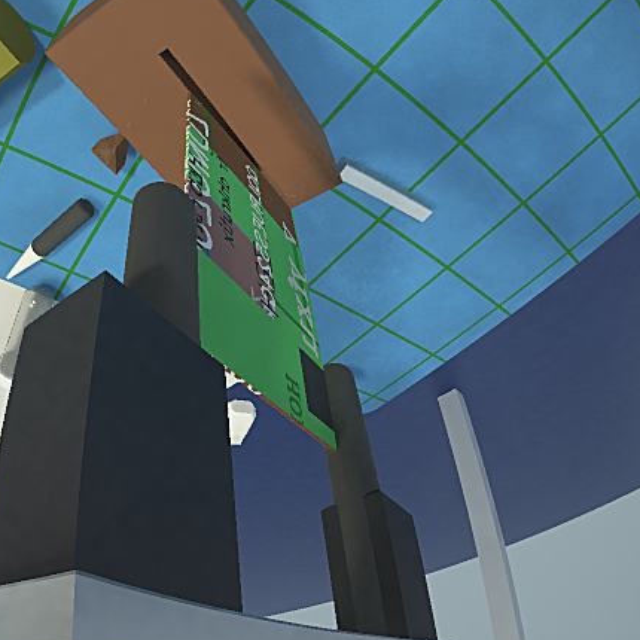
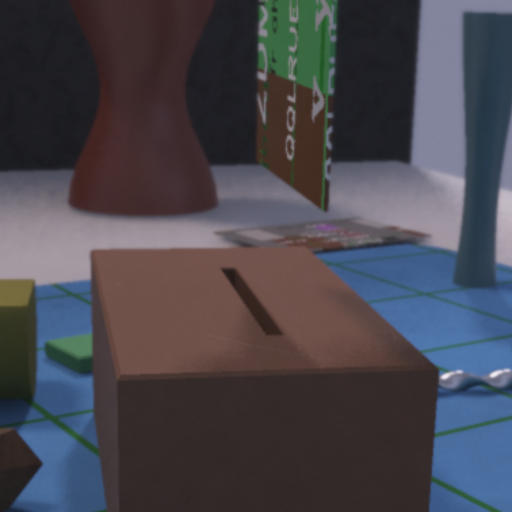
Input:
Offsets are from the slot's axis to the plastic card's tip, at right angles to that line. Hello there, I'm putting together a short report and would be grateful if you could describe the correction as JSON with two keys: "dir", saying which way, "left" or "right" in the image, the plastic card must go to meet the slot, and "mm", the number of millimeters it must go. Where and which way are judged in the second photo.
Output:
{"dir": "left", "mm": 7}

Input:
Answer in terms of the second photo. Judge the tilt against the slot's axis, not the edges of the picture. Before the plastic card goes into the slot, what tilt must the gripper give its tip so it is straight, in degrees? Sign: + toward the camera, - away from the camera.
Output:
+2°

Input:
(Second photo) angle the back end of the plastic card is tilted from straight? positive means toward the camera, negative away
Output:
+2°

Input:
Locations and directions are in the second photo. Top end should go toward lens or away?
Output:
away

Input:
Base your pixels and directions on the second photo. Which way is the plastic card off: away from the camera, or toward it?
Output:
toward
